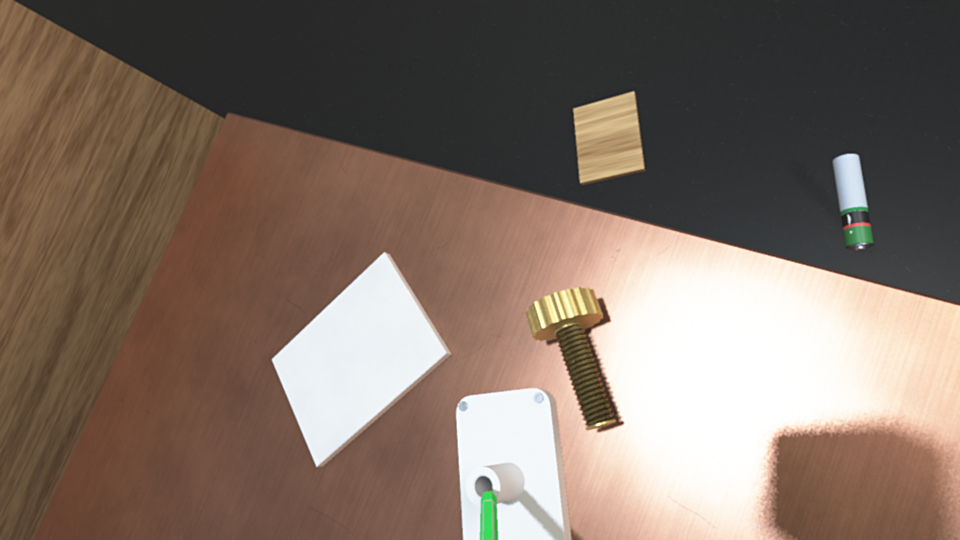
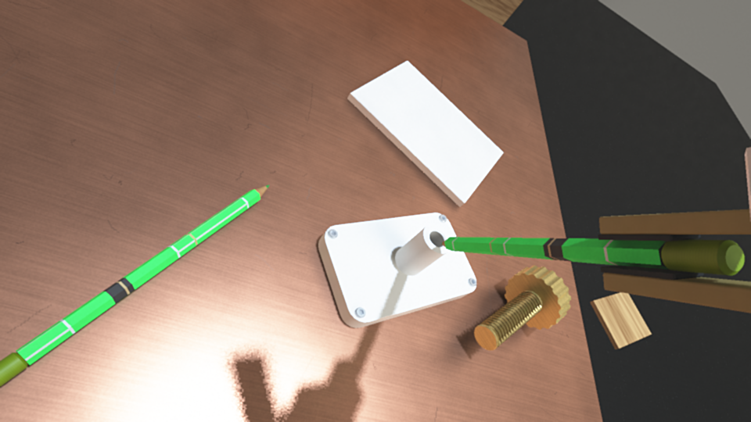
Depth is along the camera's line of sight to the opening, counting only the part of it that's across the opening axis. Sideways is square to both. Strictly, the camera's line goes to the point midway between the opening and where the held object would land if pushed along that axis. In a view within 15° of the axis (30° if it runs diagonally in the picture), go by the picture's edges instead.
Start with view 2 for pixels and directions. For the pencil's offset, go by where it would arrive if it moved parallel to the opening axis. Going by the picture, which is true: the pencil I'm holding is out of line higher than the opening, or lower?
lower
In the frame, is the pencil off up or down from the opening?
down
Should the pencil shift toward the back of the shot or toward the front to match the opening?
Toward the back
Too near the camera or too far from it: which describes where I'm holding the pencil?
Too near the camera.
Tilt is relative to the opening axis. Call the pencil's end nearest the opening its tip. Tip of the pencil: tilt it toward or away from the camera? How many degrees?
Toward, 26°
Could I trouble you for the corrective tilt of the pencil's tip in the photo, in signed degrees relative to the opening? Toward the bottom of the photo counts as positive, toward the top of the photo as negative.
+16°
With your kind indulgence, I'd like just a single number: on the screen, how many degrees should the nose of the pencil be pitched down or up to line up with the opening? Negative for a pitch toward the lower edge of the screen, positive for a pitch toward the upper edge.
-16°
